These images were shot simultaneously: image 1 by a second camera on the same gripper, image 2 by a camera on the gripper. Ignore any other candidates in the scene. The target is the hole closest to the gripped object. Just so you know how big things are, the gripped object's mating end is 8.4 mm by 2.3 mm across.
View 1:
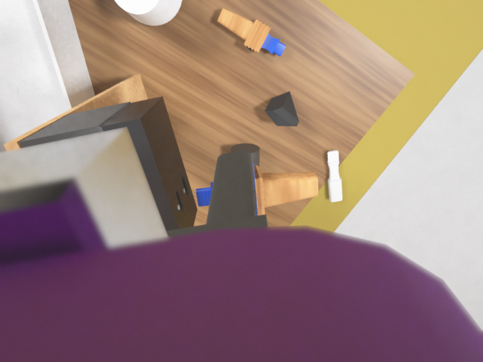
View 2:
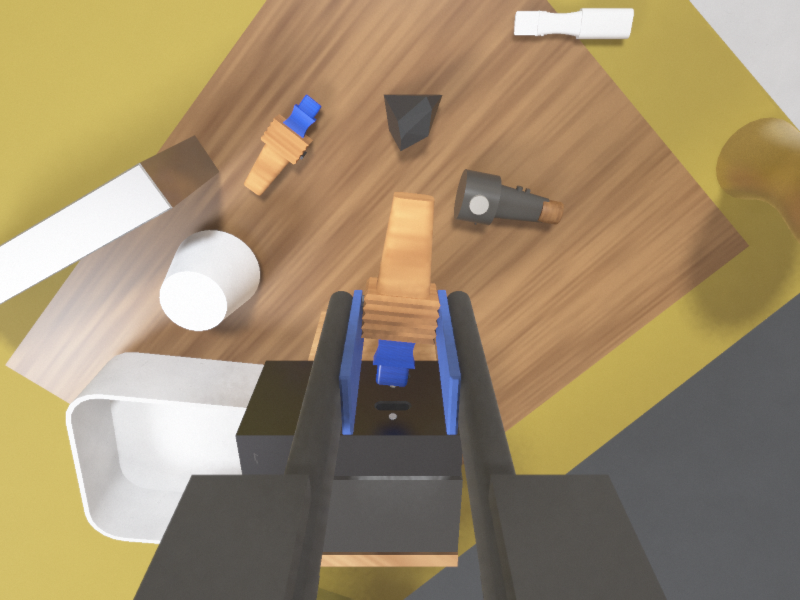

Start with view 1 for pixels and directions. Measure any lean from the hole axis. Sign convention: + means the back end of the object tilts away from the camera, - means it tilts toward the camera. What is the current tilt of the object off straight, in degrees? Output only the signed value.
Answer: +7
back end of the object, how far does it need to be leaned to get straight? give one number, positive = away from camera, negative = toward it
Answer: -7°
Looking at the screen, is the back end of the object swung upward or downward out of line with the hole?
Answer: downward
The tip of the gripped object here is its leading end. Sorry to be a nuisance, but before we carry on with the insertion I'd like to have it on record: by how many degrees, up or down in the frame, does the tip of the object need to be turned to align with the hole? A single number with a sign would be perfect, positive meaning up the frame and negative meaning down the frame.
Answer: -3°
